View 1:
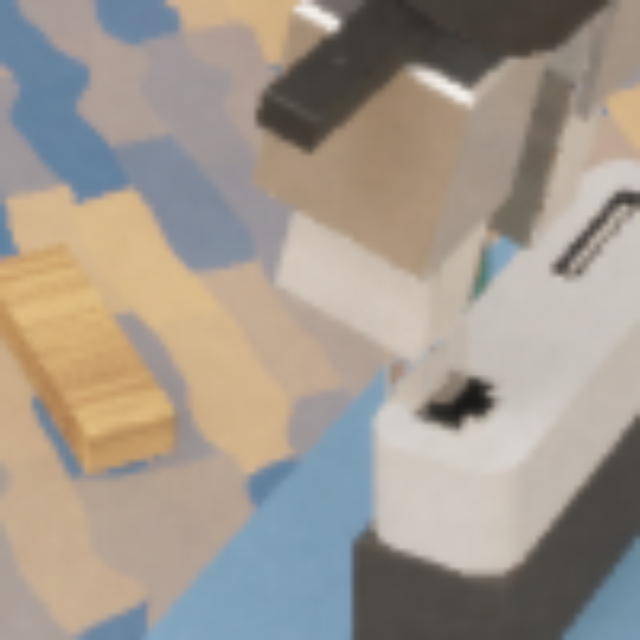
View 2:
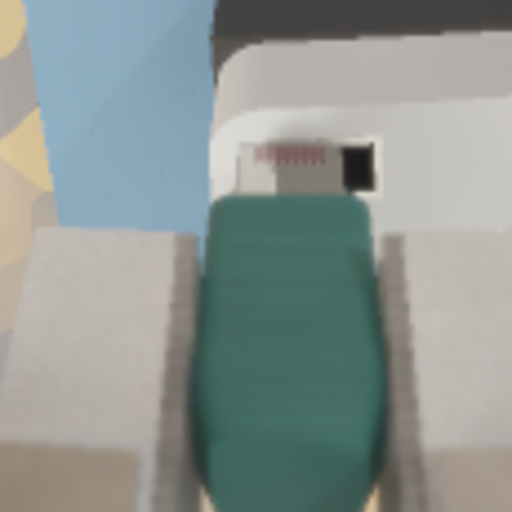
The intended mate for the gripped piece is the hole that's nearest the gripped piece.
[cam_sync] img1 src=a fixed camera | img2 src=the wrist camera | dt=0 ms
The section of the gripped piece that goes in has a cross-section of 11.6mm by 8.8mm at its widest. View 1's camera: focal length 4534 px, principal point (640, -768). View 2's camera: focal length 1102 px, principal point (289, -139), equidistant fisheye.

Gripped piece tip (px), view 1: (424, 385)
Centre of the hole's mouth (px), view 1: (455, 399)
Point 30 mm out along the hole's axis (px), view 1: (458, 225)
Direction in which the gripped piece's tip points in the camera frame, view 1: [-0.03, 0.93, 0.37]
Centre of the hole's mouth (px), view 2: (325, 170)
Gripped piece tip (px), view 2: (289, 168)
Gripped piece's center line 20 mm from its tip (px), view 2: (289, 275)
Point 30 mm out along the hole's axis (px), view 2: (333, 334)
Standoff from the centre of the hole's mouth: 4 mm
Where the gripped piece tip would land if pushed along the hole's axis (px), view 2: (289, 149)
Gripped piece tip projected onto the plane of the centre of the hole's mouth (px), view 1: (423, 409)
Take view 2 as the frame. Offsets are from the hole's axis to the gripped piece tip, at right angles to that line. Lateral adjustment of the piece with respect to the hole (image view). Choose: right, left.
Right
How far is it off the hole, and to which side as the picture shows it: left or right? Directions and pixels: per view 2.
4 mm to the left
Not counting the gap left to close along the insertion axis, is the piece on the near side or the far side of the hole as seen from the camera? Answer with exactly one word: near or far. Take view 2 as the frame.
near
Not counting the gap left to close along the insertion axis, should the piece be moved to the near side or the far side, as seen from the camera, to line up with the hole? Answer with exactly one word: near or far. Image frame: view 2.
far
